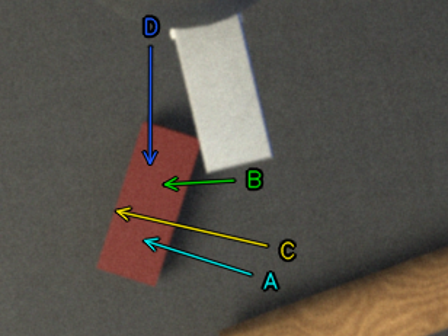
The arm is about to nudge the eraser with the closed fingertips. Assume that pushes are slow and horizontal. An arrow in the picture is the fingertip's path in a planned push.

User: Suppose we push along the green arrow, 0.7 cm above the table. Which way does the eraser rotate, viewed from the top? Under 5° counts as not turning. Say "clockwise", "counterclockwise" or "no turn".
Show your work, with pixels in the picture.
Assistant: The push goes from (233, 180) to (165, 184).
In the picture, it goes mostly left.
The center of mass is at (150, 202).
The push's line passes above the center of mass.
Pushing left, above the center of mass, turns it counterclockwise.
Answer: counterclockwise
